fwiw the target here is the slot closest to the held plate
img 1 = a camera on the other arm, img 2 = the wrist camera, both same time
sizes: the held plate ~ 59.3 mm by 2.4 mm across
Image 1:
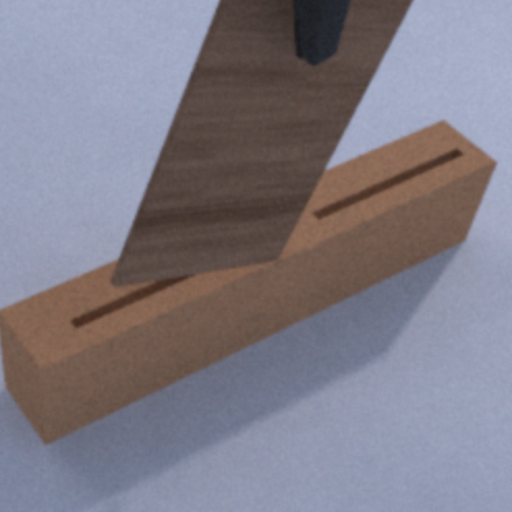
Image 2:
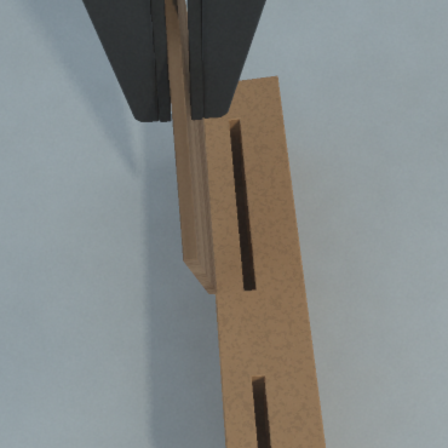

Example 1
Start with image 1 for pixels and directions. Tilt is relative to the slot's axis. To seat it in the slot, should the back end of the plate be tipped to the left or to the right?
left
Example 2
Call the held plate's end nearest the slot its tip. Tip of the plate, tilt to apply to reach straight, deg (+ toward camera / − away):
-12°
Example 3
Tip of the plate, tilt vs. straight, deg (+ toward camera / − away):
12°
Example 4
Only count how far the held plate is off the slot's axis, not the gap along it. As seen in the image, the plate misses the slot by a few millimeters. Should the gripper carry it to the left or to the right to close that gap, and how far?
To the left, 9.4 mm
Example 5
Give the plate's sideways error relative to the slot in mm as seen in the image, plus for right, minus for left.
+9.4 mm
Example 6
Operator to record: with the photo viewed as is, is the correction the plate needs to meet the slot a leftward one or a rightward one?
Leftward
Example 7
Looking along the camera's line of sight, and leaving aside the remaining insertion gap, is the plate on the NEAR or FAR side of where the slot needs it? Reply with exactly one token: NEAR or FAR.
NEAR
